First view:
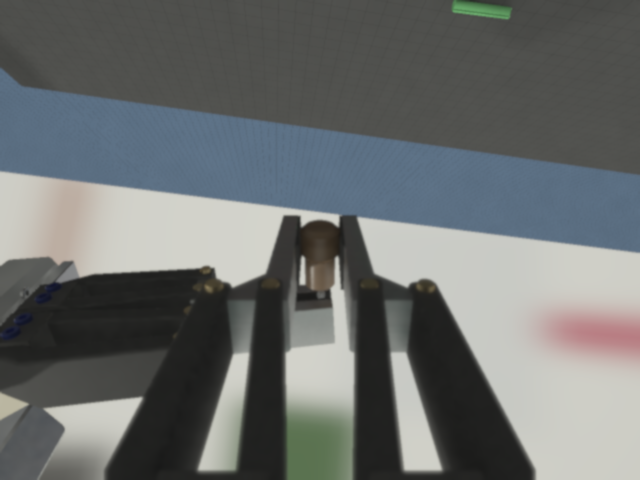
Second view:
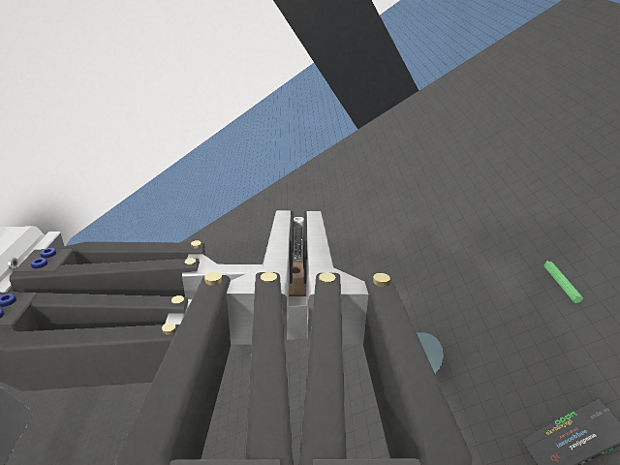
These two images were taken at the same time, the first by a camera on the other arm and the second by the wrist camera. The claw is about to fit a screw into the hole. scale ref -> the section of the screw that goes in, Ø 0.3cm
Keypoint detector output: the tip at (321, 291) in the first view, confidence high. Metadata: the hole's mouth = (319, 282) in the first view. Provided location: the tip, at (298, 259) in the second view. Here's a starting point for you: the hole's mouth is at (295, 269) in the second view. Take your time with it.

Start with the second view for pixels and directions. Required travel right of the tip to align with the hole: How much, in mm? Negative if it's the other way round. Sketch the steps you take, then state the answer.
Tip at (298, 259), hole at (295, 269)
Gap along the axis ≈ 5.0 mm
Pushed straight in, it lands at (298, 269)
Its miss has a component of 2.5 px right
Scale that way ≈ 2.45 px/mm
Offset = 2.5 / 2.45 = 1.0 mm
So: -1.0
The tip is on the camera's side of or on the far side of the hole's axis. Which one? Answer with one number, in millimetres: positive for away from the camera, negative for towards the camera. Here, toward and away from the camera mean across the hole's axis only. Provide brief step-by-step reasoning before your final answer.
The second view: tip at (298, 259), hole at (295, 269)
The first view: tip at (321, 291), hole at (319, 282)
Let g be the gap along the axis, d the offset away from the second view's camera, and s the offset to the right in the second view
s ≈ 1.0 mm
In the second view it looks 4.3 mm out along the axis: 0.82 g + 0.57 d = 4.3
In the first view it looks 0.4 mm across the axis (right is positive): 1.0 d - 0.05 s = 0.4
Solving: g = 4.9 mm, d = 0.4 mm
So: 0.4
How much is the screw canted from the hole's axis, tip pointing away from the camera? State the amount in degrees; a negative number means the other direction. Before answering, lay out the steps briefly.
If it were straight, the screw would be seen about 57° from end-on
It's seen about 60° from end-on
Its back end leans 60 - 57 = 3° away from the camera, so its tip points towards the camera
So: -3
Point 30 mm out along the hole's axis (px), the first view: (319, 342)
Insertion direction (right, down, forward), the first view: [0.00, -0.89, -0.45]
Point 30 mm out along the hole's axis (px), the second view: (296, 203)
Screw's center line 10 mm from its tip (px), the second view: (298, 237)
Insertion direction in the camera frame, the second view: [-0.03, 0.87, 0.49]
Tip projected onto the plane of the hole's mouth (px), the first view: (321, 280)
